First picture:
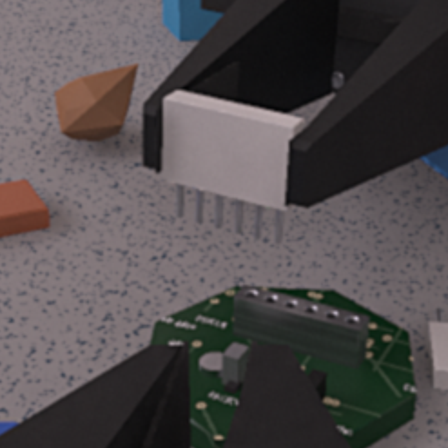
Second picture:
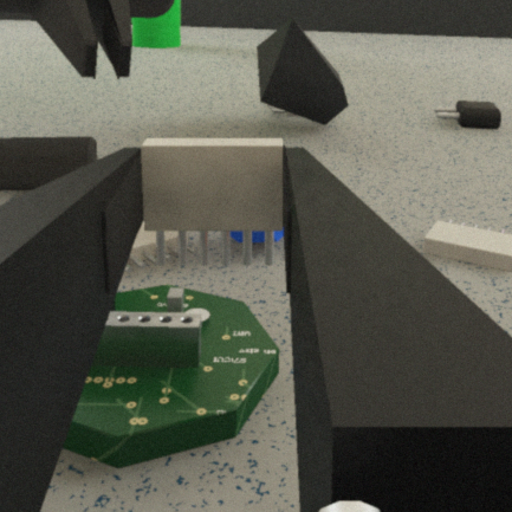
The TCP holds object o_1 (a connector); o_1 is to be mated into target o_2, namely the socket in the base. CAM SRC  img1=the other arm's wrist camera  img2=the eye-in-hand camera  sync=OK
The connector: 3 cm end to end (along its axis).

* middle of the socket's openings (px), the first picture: [300, 306]
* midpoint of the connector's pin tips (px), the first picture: [227, 229]
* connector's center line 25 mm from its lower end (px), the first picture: [232, 128]
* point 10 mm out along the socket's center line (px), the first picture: [302, 269]
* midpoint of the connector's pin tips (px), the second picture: [215, 263]
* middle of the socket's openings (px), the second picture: [134, 318]
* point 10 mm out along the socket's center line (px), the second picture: [133, 279]
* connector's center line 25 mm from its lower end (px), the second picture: [213, 162]
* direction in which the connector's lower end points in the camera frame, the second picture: [0.00, 0.98, 0.20]
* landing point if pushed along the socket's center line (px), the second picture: [214, 322]
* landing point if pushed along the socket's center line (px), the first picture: [227, 284]
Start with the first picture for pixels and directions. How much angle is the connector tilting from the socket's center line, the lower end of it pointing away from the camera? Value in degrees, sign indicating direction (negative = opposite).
-1
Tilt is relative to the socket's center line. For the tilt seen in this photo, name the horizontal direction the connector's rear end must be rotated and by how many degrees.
Left, 2°
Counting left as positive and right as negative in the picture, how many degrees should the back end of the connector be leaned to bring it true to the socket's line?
2°
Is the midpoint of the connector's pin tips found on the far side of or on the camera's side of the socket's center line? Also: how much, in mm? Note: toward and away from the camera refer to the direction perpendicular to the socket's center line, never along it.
far side, 9.1 mm
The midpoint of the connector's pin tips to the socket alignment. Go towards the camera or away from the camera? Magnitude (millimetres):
towards, 9.1 mm
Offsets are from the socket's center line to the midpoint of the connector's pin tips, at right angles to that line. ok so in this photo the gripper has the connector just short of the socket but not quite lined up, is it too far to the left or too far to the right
too far to the left
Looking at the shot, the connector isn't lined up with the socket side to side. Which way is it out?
Left
